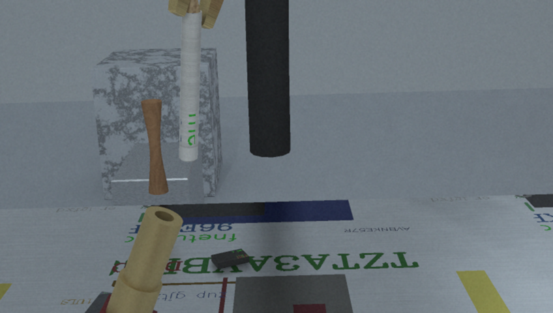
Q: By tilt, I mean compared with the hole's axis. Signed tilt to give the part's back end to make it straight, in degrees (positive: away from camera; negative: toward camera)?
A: +6°
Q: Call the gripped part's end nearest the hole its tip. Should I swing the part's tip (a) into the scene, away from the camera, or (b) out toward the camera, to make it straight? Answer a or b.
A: b
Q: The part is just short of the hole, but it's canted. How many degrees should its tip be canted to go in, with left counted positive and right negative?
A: +17°
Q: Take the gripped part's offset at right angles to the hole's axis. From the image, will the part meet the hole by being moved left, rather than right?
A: Yes
